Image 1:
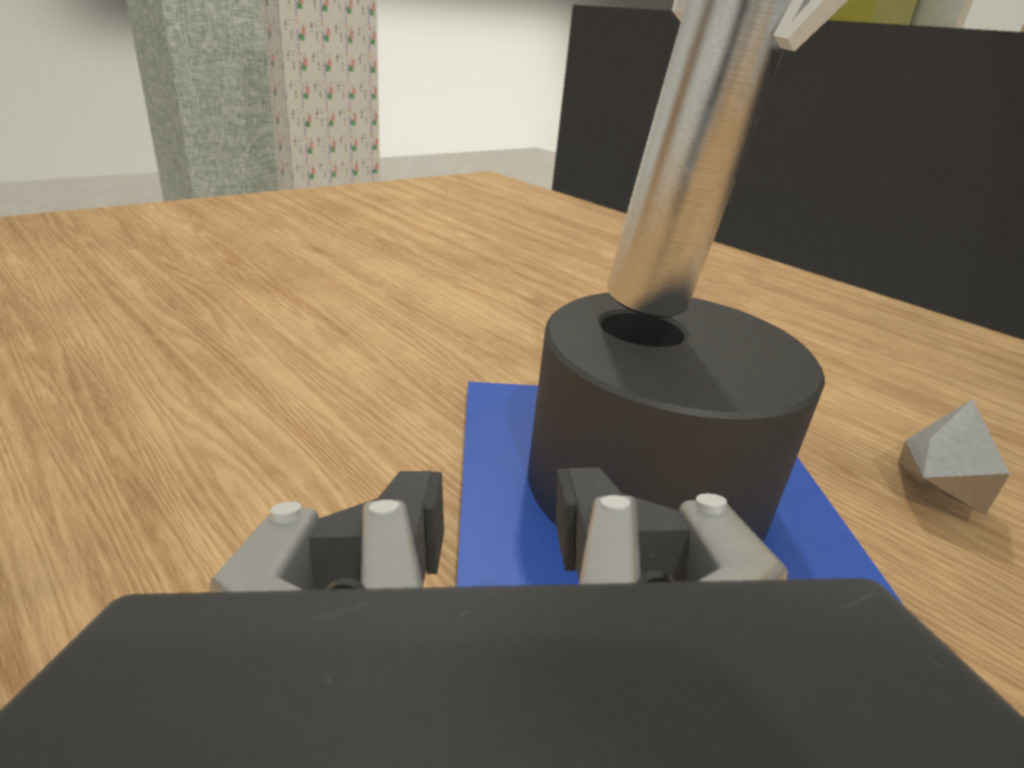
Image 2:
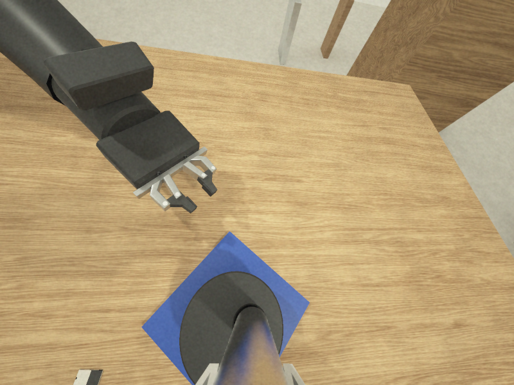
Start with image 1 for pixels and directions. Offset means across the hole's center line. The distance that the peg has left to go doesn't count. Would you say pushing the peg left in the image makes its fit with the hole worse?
Yes

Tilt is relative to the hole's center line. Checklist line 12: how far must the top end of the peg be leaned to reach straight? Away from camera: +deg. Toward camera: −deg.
3.9°

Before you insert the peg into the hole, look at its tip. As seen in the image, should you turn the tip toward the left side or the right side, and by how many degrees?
The right side, 5.9 degrees
